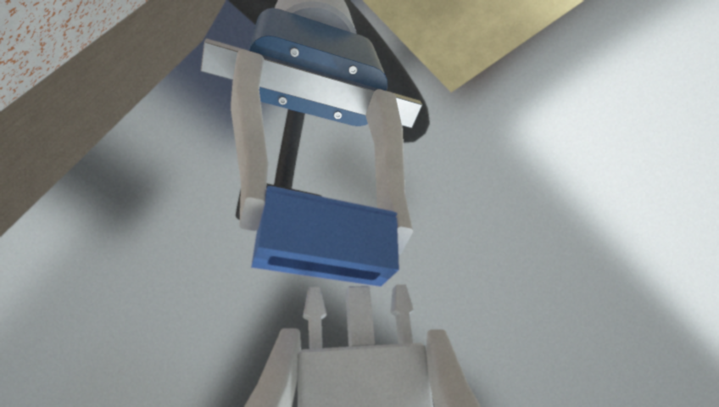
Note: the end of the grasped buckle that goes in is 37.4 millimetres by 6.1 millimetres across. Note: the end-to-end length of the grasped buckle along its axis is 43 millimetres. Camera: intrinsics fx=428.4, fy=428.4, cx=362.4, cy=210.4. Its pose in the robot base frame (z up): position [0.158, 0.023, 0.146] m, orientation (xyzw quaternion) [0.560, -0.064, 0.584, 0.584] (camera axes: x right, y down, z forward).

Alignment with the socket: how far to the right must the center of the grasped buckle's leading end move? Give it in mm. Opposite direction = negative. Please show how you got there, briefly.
Leading end at [357, 287], socket at [325, 268]
Gap along the axis ≈ 4.7 mm
Pushed straight in, it lands at [357, 275]
Its miss has a component of 32.4 px to the right
Scale that way ≈ 2.9 px/mm
Offset = 32.4 / 2.9 = 11.2 mm
Final answer: -11.2

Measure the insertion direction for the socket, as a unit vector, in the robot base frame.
[0.95, -0.11, -0.30]

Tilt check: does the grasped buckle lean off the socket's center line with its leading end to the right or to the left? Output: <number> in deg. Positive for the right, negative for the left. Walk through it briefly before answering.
Leading end at [357, 287]
30 mm back along its center line: [364, 381]
If it were straight, that would be at [356, 380]
The difference has a component of 8.8 px to the right
At about 3.2 px/mm, that's 8.8 / 3.2 = 2.8 mm
Its tail end leans asin(2.8 / 30) = 5° that way, so its leading end points to the left
Final answer: -5

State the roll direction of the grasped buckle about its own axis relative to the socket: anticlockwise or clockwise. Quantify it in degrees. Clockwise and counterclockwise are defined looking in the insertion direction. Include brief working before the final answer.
Across its leading end, its midline runs from [308, 289] to [404, 286]
Matched to the socket, that would run from [309, 287] to [401, 288]
So it's rolled about 10° anticlockwise
Final answer: 10 deg anticlockwise

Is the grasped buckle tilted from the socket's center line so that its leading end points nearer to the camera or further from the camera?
nearer

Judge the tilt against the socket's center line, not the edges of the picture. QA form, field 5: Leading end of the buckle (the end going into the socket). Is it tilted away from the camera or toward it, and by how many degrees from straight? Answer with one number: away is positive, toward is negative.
-7°

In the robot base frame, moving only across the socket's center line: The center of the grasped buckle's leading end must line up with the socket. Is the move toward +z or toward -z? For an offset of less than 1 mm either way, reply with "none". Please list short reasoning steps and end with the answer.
Move to the right ≈ -11.2 mm, along [0.31, 0.57, 0.76]
Move further from the camera ≈ -4.7 mm, along [0.08, -0.82, 0.57]
z: -11.2 × 0.76 + -4.7 × 0.57 = -11.2 mm
Final answer: -z

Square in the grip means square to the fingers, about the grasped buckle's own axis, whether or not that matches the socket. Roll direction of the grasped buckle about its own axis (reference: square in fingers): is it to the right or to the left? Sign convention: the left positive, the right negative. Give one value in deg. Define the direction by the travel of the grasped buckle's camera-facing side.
-11

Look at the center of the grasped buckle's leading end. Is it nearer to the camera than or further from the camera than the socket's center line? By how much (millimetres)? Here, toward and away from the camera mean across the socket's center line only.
4.7 mm further

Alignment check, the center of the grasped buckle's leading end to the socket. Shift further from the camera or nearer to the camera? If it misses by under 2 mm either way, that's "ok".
nearer

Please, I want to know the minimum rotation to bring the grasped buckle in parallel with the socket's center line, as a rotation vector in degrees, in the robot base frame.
[-2, -8, -2]
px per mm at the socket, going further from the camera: 1.2
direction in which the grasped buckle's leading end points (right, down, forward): [-0.08, -0.91, 0.41]
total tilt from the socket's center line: 9 deg
